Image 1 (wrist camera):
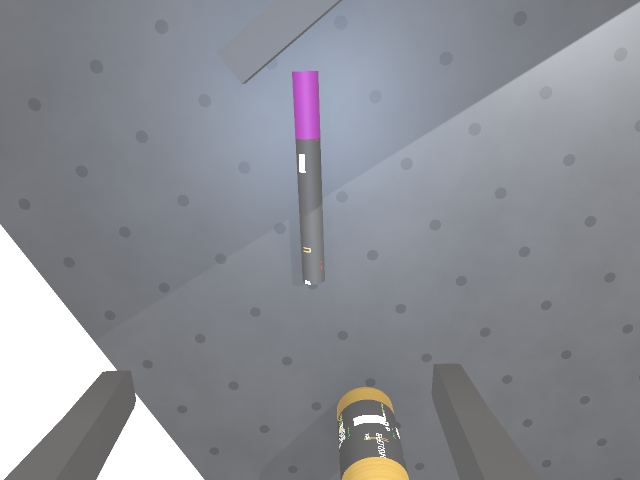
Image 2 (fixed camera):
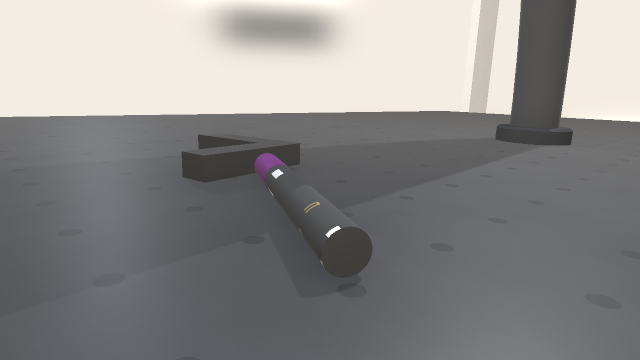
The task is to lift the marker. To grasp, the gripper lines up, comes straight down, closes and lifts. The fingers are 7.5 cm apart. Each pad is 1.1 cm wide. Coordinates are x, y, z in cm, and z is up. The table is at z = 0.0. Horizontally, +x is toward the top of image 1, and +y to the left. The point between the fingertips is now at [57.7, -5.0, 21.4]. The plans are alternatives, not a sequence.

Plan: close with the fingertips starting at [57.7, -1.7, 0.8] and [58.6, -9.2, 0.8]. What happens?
It's held firmly, and lifts cleanly.

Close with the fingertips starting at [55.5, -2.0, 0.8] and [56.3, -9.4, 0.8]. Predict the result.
It's held firmly, and lifts cleanly.

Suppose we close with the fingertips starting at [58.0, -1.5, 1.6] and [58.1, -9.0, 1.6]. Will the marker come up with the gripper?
No.

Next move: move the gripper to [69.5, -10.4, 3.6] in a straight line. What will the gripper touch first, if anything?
Nothing

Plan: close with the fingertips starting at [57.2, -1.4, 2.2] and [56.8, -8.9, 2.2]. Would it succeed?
No

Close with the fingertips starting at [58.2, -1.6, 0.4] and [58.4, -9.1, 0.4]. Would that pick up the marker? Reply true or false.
true

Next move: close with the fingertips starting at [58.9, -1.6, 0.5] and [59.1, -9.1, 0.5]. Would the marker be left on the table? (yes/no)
no

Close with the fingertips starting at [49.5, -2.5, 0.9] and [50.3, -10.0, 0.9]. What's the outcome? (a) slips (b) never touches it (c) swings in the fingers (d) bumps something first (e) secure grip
b

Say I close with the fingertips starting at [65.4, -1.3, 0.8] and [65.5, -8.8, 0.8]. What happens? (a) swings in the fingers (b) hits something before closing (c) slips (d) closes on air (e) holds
b
